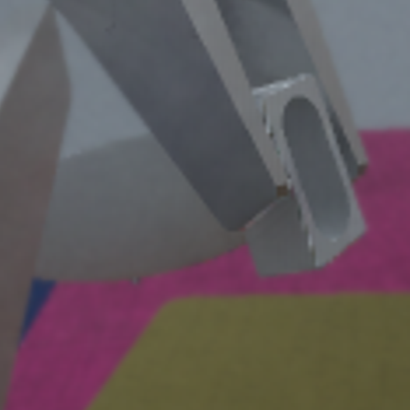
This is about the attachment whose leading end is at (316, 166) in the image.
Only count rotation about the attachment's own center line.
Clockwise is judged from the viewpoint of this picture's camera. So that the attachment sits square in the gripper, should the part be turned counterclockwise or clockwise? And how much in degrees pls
clockwise, 11.9°

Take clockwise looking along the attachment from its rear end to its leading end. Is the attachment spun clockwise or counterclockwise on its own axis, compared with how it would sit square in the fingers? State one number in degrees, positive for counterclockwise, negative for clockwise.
-11.9

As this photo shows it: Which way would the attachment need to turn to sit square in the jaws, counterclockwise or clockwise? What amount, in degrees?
clockwise, 11.9°

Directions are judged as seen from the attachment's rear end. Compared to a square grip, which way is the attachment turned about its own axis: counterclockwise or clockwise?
clockwise
